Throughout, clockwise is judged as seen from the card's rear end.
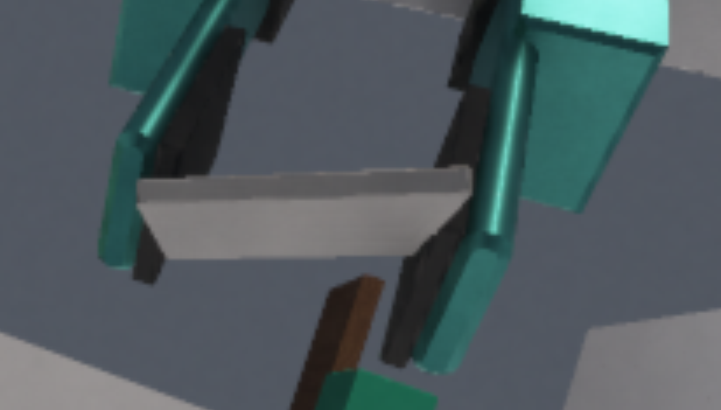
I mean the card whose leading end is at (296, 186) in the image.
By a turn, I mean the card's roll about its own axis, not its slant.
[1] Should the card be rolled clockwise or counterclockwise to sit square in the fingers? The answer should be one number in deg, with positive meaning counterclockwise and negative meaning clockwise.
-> 20

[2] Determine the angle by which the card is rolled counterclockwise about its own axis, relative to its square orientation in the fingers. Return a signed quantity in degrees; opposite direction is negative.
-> -20
